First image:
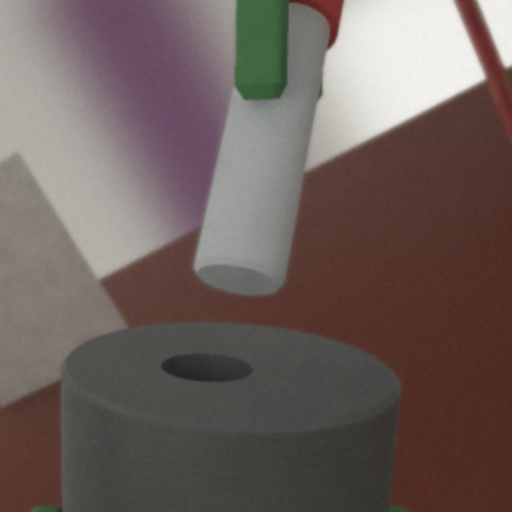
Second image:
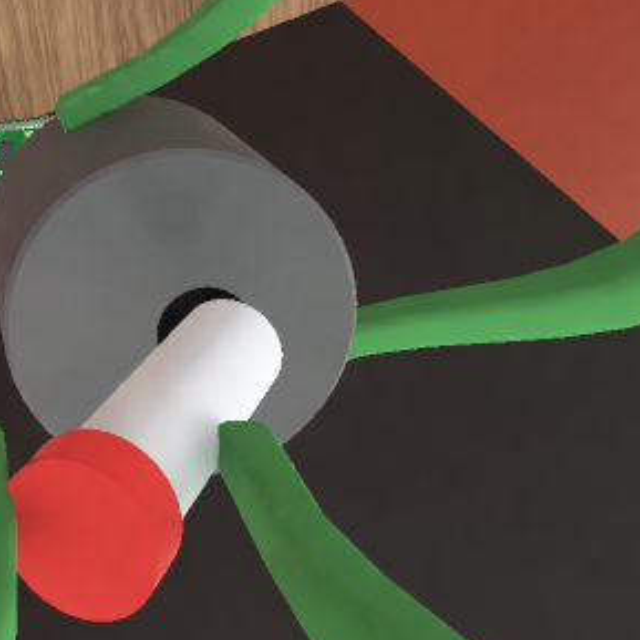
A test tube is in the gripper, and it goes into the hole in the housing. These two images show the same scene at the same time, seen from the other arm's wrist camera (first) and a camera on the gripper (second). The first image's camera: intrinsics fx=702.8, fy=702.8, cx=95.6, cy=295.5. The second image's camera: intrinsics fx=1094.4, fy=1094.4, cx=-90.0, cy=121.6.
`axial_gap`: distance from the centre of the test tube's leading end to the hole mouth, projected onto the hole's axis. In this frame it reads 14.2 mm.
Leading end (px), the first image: [237, 280]
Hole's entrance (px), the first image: [206, 366]
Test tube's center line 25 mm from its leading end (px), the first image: [266, 136]
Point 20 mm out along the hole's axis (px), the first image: [211, 241]
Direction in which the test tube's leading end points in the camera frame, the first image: [-0.24, 0.93, -0.27]
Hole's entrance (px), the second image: [205, 332]
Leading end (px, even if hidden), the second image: [231, 345]
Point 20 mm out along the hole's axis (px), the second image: [244, 393]
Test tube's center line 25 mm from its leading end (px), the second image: [170, 421]
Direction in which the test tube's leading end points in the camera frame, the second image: [0.53, -0.19, 0.83]
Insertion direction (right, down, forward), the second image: [0.01, -0.21, 0.98]
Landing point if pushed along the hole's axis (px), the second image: [204, 305]
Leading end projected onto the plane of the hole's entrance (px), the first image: [233, 370]

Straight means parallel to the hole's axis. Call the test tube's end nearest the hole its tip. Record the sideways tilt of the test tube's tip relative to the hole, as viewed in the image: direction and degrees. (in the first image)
Left, 8.9°

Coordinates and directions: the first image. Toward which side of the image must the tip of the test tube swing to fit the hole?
Right

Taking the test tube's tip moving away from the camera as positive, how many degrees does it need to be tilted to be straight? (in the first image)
30.5°

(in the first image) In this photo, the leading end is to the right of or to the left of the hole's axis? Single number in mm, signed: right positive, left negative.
4.1

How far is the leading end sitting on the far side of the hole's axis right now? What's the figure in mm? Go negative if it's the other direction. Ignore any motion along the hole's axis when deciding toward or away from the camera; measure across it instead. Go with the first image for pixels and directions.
-1.0

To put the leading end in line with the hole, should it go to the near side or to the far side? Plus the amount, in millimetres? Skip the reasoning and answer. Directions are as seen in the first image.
1.0 mm to the far side

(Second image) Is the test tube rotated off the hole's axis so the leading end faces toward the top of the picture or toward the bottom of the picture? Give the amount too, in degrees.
0.4° up
